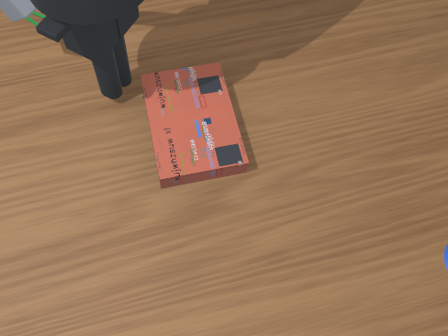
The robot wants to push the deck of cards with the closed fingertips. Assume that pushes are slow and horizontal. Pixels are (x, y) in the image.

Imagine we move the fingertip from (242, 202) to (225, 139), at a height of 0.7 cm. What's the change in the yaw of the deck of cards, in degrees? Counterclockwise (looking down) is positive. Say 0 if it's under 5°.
23
